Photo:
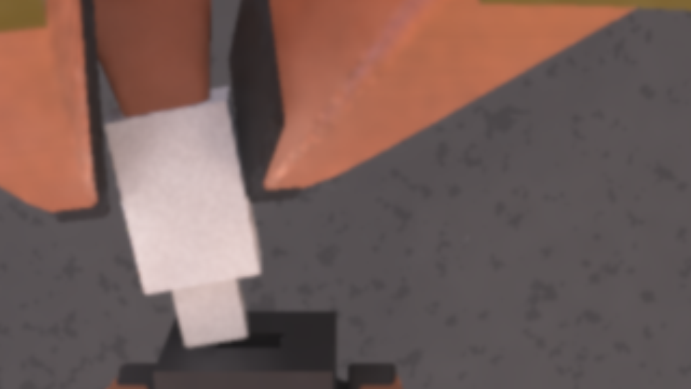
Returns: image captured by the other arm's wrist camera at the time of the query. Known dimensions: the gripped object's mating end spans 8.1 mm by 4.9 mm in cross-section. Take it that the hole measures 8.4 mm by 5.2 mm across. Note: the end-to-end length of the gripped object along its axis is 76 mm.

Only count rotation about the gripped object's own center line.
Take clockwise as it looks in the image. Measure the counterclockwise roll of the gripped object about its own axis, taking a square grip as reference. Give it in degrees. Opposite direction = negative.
-9
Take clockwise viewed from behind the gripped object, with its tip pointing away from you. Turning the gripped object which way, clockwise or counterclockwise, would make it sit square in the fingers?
Counterclockwise
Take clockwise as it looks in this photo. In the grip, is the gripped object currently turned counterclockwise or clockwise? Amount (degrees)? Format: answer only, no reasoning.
9 degrees clockwise
